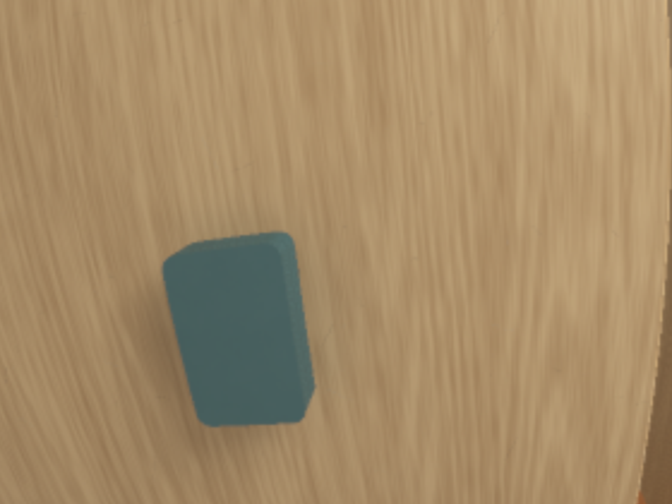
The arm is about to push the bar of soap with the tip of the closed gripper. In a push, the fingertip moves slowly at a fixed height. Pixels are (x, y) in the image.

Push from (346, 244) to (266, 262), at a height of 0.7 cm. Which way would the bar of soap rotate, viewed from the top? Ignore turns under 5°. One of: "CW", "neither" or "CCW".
CCW
